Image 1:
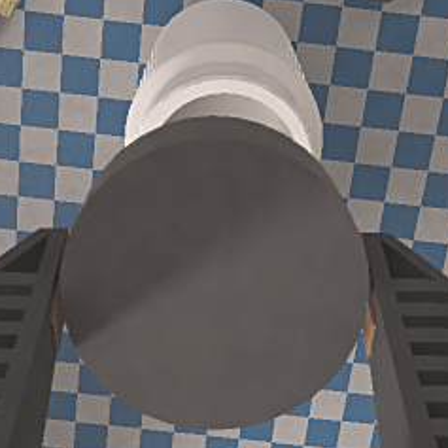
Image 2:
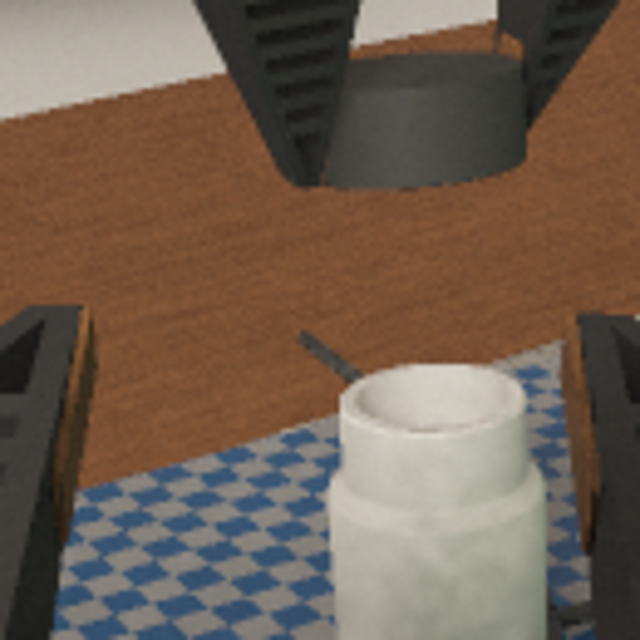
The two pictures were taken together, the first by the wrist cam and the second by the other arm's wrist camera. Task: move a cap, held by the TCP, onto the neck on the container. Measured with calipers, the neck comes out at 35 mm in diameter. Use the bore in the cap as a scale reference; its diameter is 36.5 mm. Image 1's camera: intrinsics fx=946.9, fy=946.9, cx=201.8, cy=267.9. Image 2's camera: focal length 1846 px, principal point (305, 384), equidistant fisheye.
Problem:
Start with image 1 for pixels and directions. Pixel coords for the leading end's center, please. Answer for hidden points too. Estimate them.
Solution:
(213, 252)
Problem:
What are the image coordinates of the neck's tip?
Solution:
(224, 167)
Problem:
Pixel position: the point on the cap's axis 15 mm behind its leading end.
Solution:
(214, 287)
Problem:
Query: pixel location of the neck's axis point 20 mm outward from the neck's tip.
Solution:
(224, 200)
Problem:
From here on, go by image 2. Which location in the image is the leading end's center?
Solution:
(413, 164)
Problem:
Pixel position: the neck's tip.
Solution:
(432, 396)
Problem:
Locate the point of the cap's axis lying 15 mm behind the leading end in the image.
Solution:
(406, 80)
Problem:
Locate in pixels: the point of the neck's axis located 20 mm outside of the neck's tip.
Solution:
(427, 294)
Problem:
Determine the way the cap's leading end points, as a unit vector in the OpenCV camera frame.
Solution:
[0.09, 0.94, 0.31]
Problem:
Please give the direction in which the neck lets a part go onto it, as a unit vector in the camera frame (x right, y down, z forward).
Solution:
[0.07, 0.93, 0.37]
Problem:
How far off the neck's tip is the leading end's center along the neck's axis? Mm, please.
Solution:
44.7 mm
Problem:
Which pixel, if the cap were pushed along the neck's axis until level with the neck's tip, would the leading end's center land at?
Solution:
(424, 398)
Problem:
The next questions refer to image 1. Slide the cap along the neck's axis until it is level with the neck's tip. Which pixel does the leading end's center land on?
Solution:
(215, 166)
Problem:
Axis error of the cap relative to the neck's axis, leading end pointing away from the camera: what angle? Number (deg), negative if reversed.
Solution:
+4
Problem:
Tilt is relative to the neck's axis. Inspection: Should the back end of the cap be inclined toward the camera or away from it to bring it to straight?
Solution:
The back end should be inclined 4° away from the camera.
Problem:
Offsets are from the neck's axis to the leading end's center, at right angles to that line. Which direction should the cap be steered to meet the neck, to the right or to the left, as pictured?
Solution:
It should be steered to the right.
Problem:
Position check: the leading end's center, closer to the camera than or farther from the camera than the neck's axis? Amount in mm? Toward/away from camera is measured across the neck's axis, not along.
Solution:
closer, 0.2 mm
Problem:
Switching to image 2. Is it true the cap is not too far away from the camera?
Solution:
Yes
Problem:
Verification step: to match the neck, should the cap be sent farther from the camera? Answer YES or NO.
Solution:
YES
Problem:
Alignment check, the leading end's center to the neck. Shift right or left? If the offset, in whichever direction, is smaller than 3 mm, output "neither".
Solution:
neither
